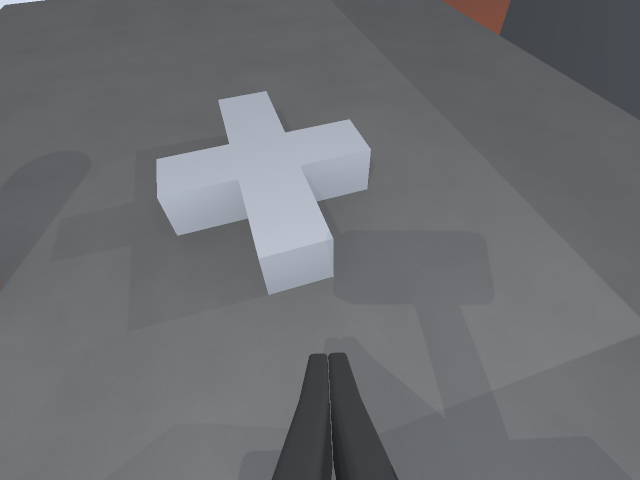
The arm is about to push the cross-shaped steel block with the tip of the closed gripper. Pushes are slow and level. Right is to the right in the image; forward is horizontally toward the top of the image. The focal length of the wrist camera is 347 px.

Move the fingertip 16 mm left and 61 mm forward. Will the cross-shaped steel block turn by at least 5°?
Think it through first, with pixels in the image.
The push goes from (329, 385) to (289, 241).
In the image, it goes mostly up.
The center of mass is at (267, 174).
The push's line passes through the center of mass.
Pushing up, through the center of mass, slides it with almost no turn.
Answer: No.

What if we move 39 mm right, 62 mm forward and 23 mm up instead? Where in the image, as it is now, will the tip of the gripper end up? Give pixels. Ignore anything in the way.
(428, 198)

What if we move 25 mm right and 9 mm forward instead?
(404, 357)

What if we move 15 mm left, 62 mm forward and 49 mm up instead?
(276, 143)

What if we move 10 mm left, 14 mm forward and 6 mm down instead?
(300, 349)

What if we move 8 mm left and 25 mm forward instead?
(306, 315)
